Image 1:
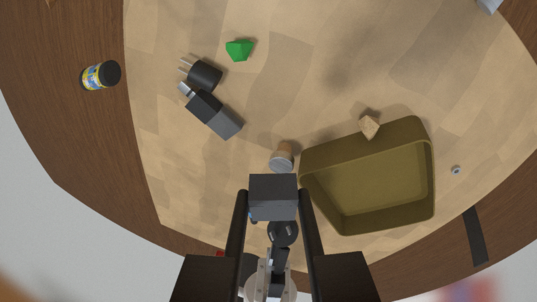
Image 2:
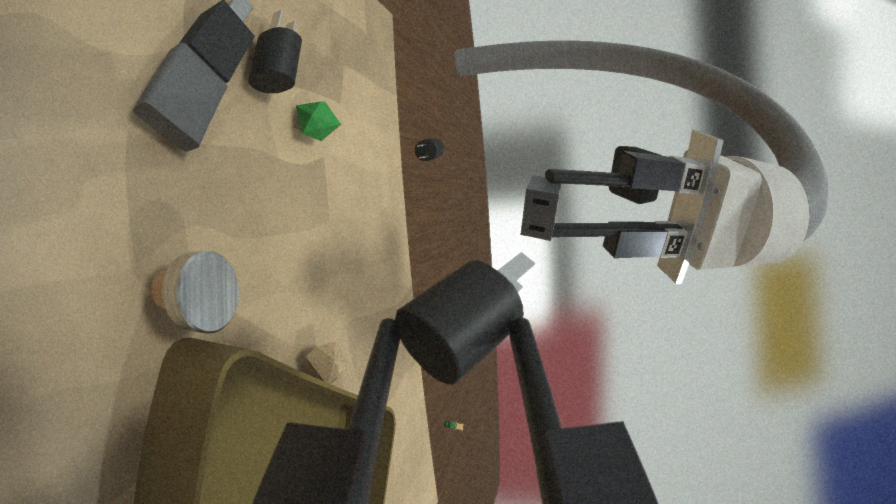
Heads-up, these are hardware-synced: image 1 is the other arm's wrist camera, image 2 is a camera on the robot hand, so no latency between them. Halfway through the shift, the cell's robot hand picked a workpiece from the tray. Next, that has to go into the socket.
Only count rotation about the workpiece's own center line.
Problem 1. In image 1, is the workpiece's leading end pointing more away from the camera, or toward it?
Toward
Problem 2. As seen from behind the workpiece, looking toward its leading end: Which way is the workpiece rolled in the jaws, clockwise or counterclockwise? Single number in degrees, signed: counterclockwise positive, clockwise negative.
-15
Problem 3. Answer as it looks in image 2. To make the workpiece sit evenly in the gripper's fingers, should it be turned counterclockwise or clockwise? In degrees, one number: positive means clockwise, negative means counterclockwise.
-15
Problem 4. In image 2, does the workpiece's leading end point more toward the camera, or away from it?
Away
